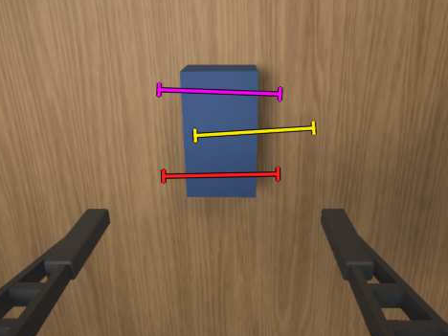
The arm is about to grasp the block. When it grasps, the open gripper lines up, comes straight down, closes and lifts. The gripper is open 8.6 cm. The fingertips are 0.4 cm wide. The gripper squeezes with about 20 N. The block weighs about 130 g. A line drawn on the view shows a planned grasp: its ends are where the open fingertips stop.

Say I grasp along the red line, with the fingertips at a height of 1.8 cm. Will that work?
Yes
